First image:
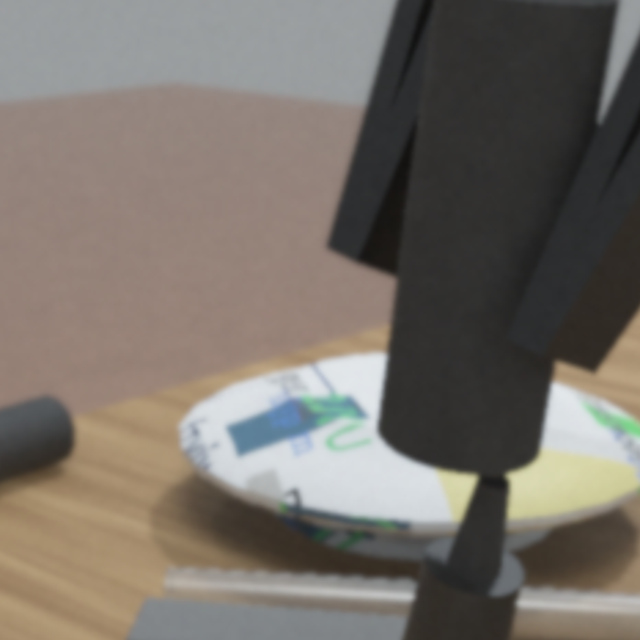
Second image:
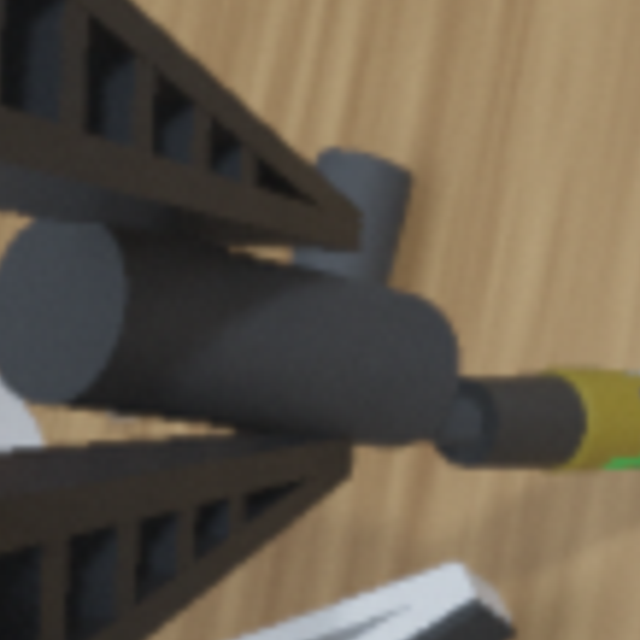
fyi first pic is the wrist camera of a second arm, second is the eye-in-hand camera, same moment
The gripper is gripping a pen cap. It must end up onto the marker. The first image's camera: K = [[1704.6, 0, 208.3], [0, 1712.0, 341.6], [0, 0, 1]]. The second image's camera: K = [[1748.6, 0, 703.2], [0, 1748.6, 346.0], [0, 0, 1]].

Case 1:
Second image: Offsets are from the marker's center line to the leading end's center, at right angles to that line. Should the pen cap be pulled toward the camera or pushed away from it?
pushed
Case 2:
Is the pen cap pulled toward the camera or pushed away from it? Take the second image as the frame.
pulled
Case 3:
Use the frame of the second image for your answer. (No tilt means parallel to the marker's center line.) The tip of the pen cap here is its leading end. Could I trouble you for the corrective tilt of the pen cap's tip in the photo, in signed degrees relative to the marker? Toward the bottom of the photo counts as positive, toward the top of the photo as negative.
-6°
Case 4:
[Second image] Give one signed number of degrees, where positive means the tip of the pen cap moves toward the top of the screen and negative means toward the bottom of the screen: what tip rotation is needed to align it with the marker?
6
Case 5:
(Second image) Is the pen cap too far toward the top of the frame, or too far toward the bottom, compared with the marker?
Too far toward the top
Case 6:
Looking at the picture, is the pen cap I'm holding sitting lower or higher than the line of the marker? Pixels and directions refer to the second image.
higher
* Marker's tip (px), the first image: (494, 479)
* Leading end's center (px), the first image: (457, 441)
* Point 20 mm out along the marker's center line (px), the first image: (550, 245)
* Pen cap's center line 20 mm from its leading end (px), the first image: (495, 196)
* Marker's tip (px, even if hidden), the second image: (398, 423)
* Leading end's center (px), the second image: (398, 371)
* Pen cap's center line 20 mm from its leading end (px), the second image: (224, 338)
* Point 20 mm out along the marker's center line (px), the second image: (210, 427)
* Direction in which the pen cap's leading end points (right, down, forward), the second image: [0.48, 0.13, 0.87]
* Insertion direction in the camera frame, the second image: [0.54, 0.02, 0.84]
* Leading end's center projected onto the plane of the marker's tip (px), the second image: (406, 371)
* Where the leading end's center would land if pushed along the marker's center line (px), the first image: (455, 451)
